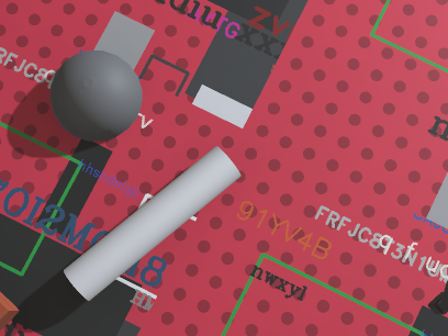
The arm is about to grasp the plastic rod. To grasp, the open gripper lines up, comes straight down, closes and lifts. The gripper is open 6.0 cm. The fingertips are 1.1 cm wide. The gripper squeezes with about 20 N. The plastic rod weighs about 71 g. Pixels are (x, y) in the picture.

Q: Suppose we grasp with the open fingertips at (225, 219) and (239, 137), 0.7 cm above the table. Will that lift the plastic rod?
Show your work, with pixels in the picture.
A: Way in: clear.
The fingers overlap it by 2.0 cm from their tips.
They meet a corner or a slope.
That's too steep for friction to hold.
Answer: No
